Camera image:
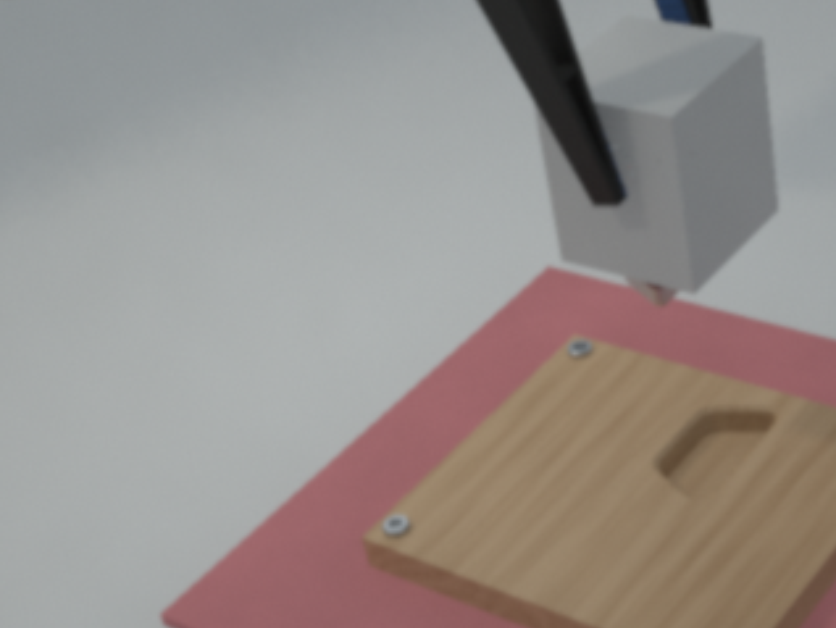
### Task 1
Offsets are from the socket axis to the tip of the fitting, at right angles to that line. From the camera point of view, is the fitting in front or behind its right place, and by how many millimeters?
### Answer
In front, 2.2 mm
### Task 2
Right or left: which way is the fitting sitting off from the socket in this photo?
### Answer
left
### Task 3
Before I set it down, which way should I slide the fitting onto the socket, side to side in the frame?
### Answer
Right
